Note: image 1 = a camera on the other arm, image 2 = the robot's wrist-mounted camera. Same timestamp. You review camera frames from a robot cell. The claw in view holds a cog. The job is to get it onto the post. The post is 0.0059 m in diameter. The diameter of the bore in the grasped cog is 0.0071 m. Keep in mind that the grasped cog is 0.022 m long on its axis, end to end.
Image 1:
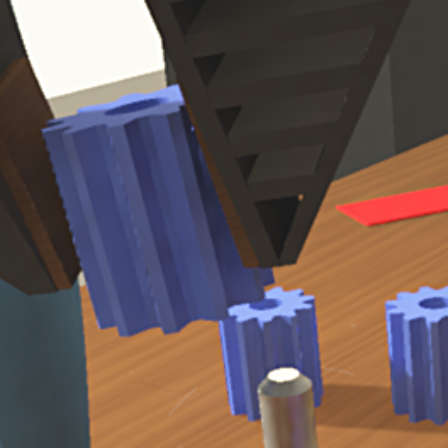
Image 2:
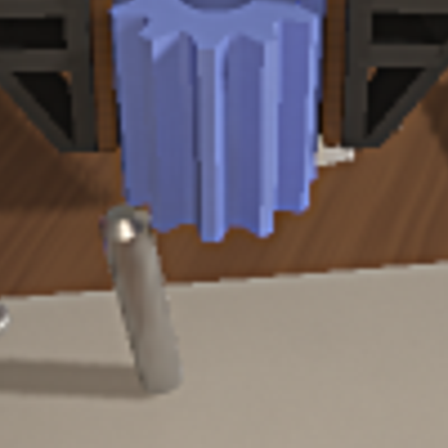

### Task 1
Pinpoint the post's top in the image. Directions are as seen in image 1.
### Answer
(283, 374)

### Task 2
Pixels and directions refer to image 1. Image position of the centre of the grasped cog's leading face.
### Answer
(186, 300)

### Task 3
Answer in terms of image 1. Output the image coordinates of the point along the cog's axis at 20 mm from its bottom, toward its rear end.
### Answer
(141, 126)

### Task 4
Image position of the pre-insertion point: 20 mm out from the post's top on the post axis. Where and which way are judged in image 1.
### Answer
(264, 196)

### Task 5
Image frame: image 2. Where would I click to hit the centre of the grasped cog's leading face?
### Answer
(218, 179)

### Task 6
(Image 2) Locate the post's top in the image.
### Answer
(121, 213)

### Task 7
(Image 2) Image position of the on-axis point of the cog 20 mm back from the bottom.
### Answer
(216, 13)

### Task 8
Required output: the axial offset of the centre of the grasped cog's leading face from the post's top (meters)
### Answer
0.0070 m

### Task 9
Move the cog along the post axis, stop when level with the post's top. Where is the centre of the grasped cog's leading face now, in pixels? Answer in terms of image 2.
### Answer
(226, 228)

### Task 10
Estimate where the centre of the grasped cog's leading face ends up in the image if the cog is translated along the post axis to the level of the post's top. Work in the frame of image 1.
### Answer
(194, 357)

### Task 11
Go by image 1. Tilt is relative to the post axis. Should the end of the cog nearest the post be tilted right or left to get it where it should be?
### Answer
left

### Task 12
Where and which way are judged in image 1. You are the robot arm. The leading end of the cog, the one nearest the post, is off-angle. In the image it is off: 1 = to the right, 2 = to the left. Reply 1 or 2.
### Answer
1

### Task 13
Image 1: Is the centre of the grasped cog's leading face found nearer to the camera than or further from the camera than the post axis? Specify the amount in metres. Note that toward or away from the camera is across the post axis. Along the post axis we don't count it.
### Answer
Further, 0.0082 m

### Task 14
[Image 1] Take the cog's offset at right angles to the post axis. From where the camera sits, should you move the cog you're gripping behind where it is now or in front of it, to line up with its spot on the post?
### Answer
In front

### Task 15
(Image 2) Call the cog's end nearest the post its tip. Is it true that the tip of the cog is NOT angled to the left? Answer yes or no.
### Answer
no
